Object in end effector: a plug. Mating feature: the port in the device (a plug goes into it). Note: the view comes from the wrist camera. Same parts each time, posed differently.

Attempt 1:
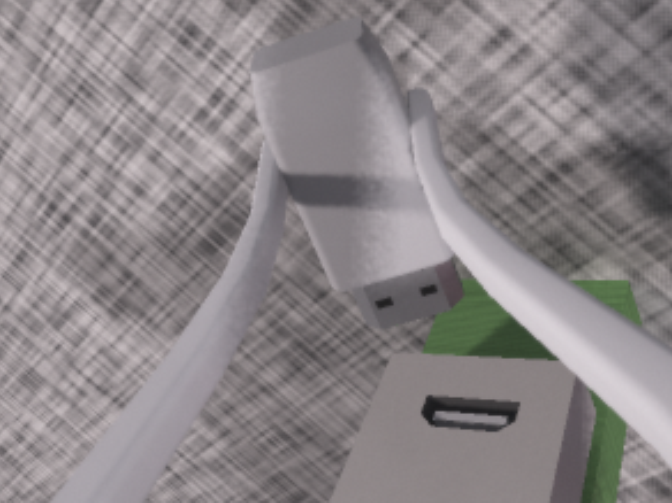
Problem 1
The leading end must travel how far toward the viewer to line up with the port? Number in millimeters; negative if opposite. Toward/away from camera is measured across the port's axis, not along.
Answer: -1.7

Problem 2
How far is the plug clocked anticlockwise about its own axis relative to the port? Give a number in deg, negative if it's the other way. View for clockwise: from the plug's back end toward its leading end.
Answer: 23.2

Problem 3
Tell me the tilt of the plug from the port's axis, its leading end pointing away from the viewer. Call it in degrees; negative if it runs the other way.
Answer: 0.0

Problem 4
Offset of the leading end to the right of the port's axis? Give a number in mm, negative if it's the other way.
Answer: -1.3
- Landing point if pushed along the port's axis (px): (463, 426)

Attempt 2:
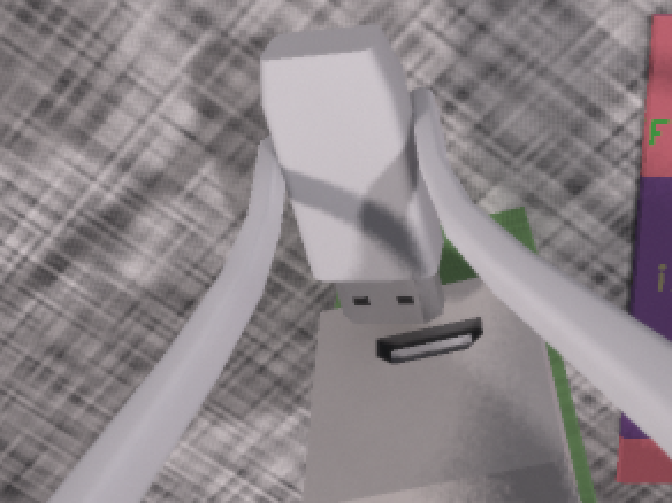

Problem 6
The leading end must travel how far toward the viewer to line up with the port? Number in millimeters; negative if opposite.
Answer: 3.7

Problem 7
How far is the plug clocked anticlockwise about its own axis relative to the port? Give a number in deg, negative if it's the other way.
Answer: -11.7

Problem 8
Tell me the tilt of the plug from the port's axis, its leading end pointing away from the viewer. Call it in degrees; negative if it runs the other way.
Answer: 1.3

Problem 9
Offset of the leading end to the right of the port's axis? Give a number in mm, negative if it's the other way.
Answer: -3.3
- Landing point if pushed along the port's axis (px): (400, 332)

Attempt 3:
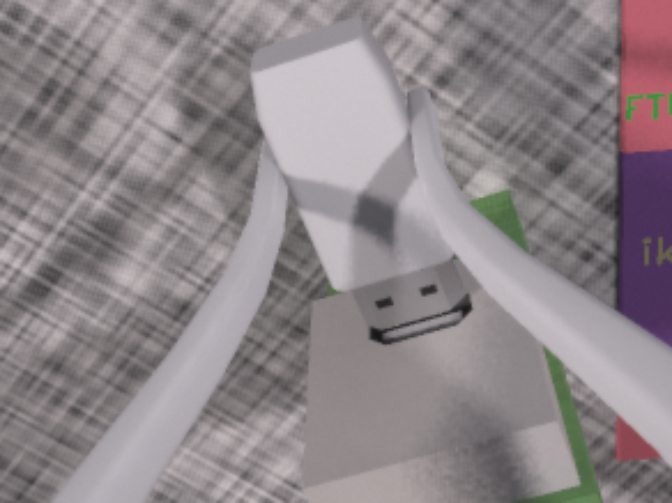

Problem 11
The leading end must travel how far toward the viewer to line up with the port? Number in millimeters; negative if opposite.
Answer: 0.0

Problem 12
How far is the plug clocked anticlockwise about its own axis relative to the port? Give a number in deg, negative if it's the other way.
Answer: 0.0

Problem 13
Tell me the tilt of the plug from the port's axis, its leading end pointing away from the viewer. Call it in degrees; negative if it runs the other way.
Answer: 0.0

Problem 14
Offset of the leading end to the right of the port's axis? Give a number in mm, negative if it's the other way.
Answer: 0.0
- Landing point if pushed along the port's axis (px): (420, 321)

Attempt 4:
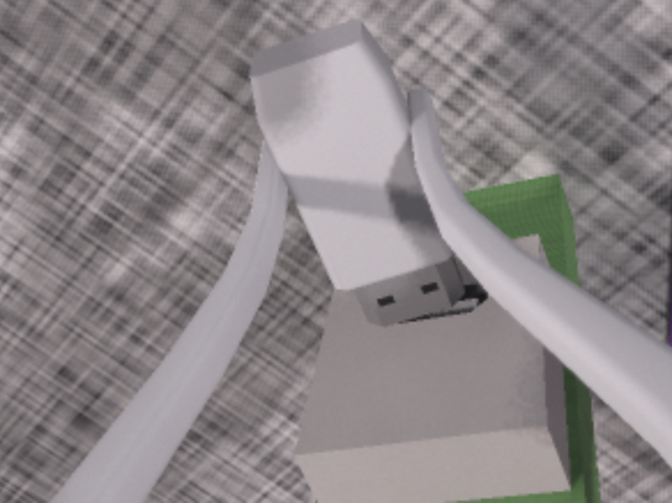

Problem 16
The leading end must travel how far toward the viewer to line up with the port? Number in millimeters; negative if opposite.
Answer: 0.7

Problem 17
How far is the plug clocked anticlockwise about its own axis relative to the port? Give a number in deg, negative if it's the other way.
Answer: 9.9

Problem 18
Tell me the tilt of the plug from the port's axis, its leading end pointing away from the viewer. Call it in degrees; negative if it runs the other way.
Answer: 1.1

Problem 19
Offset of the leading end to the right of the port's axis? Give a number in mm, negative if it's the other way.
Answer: -2.5
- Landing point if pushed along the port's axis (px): (417, 307)

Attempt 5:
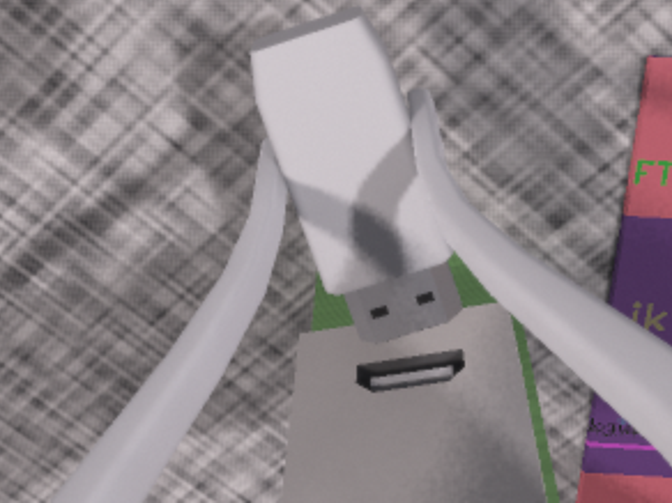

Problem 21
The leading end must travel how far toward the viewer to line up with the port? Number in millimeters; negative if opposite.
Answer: -0.4

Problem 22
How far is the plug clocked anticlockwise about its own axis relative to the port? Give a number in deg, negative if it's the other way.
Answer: 4.0

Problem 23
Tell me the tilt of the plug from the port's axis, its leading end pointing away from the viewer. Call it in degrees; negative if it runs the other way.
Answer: -10.3

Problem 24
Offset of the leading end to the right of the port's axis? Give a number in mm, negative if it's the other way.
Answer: 1.8
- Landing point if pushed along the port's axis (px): (423, 370)

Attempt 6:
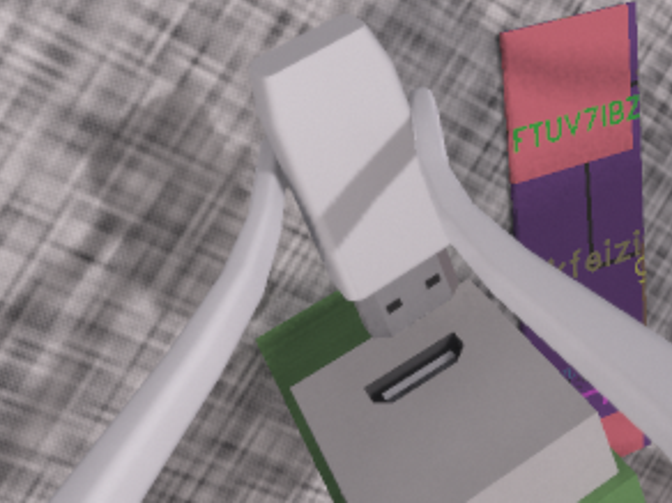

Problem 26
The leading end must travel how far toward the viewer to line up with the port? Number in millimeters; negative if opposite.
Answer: 0.9

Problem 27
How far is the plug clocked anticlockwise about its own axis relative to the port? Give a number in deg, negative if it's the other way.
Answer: 2.3

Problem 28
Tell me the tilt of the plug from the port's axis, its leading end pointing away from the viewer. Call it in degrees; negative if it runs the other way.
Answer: 0.0

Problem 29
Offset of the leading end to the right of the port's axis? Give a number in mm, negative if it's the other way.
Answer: 3.0
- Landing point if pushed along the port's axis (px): (435, 356)

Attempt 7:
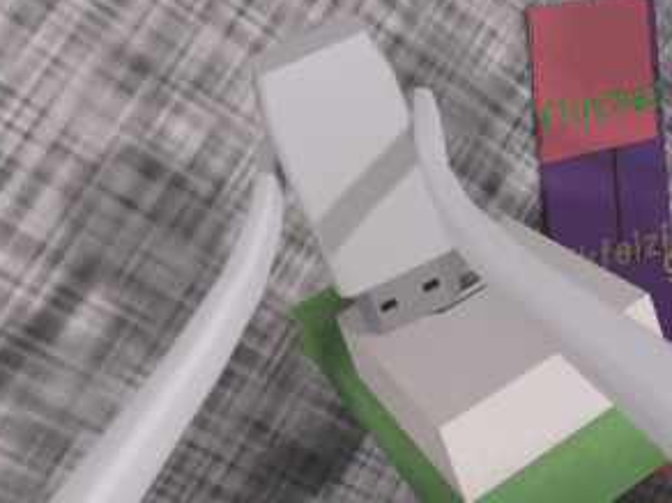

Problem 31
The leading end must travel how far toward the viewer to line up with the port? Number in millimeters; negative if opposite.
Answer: -2.1

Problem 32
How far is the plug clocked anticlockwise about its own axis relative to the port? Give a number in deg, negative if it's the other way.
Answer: -12.6

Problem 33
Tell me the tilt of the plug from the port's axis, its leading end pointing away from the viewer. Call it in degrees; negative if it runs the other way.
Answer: 8.6

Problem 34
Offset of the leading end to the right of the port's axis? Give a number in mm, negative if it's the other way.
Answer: -7.4
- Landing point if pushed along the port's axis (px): (416, 313)

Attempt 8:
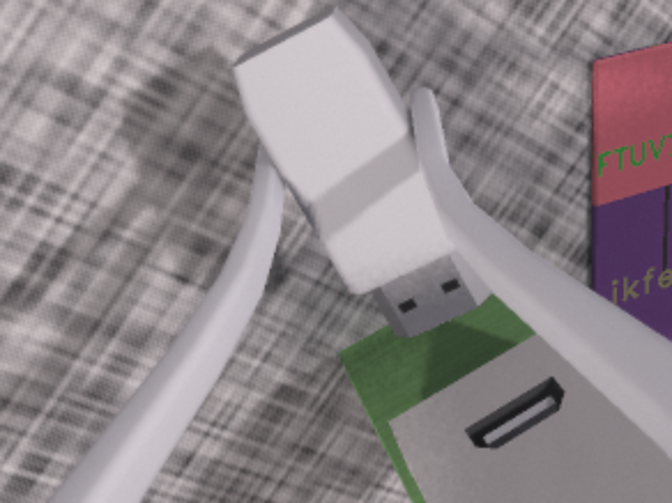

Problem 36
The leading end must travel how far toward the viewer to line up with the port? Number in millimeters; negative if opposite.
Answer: -0.6

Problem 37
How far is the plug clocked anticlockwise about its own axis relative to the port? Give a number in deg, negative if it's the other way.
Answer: -19.9

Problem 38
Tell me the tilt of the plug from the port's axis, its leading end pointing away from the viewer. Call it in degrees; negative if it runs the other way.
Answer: -16.1

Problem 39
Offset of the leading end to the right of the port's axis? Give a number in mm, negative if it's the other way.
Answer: -4.6
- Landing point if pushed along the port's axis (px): (489, 431)
